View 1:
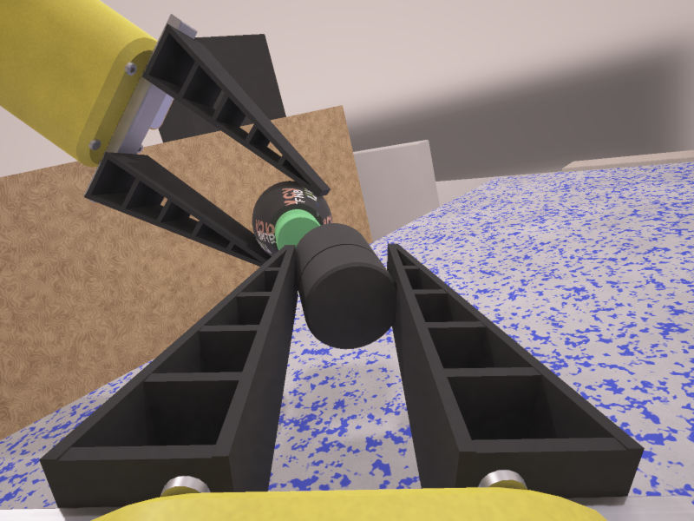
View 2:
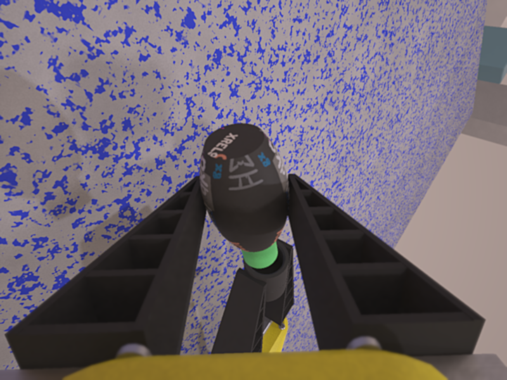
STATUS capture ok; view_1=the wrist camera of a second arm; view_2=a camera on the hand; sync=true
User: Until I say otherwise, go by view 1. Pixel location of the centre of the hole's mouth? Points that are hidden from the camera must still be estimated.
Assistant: (332, 260)

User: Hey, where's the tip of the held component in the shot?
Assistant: (301, 240)

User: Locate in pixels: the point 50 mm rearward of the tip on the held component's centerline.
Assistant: (290, 217)

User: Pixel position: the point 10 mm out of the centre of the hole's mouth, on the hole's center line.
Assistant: (326, 249)

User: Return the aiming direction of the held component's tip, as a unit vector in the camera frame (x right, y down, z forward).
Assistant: [0.19, 0.25, -0.95]

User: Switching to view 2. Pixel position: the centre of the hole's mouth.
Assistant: (265, 257)

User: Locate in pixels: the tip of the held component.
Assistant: (260, 253)

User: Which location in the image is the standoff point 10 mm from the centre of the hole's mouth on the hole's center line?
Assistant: (266, 247)

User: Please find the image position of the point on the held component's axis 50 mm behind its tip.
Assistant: (242, 177)

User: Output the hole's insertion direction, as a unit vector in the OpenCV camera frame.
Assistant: [0.03, 0.66, 0.75]

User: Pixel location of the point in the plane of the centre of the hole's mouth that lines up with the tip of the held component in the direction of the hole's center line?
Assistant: (260, 269)

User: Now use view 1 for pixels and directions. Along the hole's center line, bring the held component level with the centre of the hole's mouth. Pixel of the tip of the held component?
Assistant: (307, 258)

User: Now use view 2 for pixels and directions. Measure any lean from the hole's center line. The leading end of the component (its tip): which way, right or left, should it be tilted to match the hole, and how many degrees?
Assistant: Left, 7.1°

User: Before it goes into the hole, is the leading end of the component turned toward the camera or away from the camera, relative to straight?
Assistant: toward

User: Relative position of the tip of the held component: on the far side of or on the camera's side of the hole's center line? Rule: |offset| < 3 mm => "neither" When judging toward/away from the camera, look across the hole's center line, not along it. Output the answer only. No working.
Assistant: camera's side
